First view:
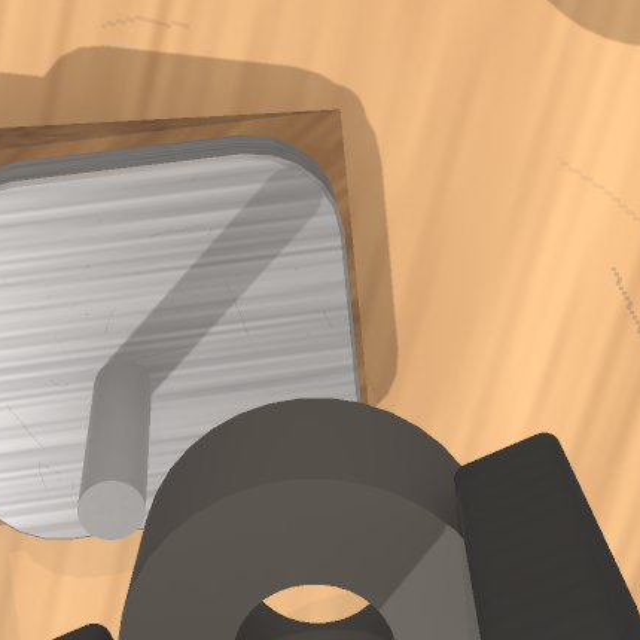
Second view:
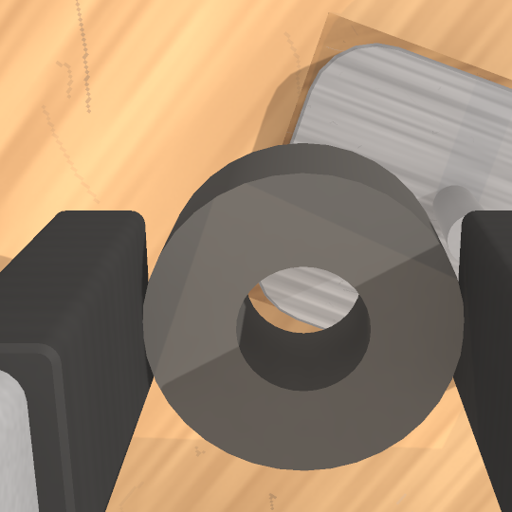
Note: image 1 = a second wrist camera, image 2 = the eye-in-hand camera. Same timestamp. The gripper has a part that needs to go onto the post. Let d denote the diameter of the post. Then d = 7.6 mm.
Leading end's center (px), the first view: (317, 557)
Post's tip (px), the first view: (111, 510)
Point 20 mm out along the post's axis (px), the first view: (101, 624)
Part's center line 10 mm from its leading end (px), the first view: (315, 620)
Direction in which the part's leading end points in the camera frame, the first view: [0.00, -0.23, 0.97]
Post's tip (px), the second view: (473, 240)
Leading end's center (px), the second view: (303, 279)
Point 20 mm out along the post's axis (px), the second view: (493, 272)
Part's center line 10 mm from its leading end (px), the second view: (303, 310)
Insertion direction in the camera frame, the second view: [0.07, -0.22, 0.97]
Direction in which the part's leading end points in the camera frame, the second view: [0.00, -0.32, 0.95]
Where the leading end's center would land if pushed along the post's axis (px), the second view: (315, 237)
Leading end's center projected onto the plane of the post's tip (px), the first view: (297, 423)

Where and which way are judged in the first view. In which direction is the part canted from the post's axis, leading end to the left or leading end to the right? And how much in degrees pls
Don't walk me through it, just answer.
6° right

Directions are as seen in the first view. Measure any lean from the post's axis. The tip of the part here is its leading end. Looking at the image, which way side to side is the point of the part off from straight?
Right

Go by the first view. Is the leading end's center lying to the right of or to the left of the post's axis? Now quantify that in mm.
21.0 mm right

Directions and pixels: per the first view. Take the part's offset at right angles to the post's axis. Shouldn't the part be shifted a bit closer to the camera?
No

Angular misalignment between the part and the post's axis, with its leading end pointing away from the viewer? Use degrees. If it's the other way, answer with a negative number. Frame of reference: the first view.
3

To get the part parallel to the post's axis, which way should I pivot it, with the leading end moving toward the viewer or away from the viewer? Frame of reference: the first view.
Toward

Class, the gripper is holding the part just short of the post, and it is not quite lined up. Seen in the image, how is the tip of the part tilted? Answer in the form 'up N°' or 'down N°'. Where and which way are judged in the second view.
up 6°

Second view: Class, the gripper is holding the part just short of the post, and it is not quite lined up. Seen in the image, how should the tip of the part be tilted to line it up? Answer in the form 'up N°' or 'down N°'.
down 6°
